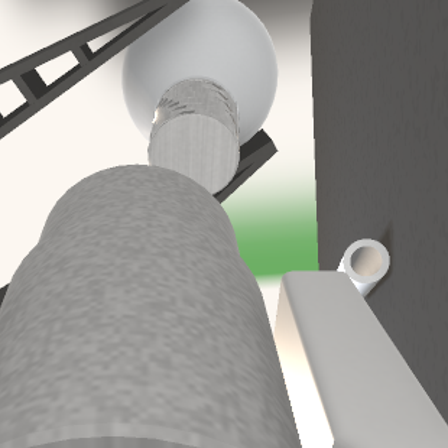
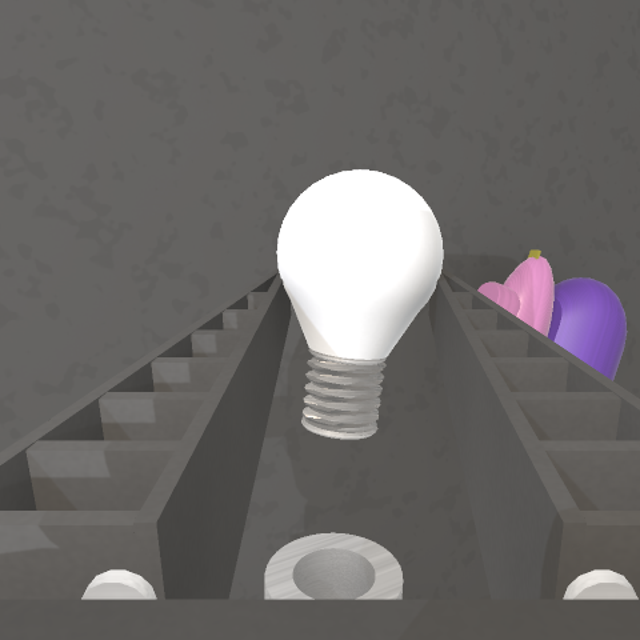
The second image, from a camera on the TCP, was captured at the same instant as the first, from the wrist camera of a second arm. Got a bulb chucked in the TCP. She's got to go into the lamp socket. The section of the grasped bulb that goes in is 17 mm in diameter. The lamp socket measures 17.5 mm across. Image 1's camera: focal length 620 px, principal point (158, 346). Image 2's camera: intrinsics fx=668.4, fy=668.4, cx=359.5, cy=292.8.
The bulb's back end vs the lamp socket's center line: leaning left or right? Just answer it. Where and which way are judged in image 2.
right
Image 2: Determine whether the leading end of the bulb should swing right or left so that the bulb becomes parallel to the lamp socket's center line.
right
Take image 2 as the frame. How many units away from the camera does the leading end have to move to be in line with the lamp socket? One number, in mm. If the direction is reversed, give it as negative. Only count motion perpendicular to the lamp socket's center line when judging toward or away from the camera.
-10.6
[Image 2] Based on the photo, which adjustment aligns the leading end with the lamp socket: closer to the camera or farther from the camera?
closer
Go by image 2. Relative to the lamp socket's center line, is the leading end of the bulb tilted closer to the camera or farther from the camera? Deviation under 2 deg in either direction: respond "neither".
closer
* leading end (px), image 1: (193, 159)
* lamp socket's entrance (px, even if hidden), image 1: (139, 261)
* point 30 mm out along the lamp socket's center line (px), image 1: (143, 185)
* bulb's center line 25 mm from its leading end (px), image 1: (197, 103)
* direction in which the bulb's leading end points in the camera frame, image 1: [-0.07, 0.69, -0.72]
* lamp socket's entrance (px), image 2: (334, 573)
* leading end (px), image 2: (338, 427)
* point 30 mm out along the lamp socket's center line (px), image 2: (339, 443)
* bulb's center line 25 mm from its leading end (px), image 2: (352, 313)
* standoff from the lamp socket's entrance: 28.6 mm
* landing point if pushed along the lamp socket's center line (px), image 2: (334, 543)
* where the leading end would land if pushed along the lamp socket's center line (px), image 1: (202, 227)
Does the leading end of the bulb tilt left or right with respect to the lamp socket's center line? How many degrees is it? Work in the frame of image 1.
5 deg left
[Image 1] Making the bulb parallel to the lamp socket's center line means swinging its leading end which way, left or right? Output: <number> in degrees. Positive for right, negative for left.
5
